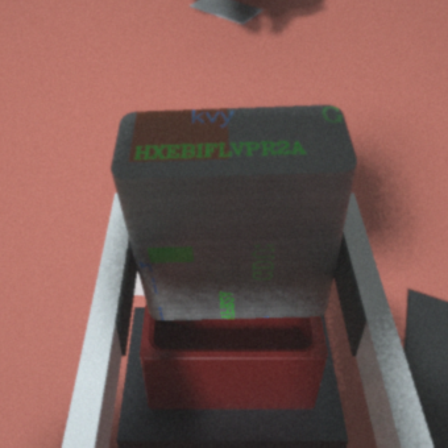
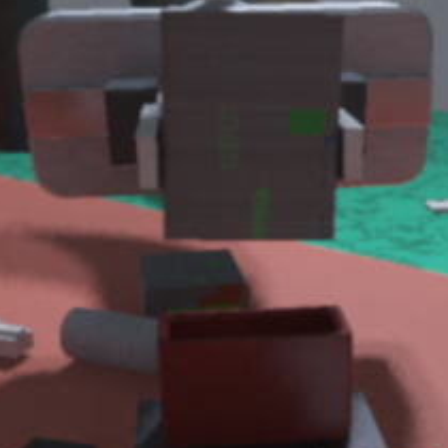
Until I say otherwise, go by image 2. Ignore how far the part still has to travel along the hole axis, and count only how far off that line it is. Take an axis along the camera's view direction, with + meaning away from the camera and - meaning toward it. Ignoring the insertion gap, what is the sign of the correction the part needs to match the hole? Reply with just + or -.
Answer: -
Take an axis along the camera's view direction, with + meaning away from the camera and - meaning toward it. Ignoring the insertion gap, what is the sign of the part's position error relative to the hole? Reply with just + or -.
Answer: +
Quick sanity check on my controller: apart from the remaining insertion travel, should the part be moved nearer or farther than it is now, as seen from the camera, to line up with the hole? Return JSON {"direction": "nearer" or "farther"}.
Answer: {"direction": "nearer"}
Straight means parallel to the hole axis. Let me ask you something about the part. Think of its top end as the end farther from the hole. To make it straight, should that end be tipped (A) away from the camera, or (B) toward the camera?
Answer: B
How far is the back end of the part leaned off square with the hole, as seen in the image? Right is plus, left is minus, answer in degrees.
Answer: 2°
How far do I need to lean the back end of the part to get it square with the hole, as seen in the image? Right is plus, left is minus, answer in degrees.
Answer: -2°
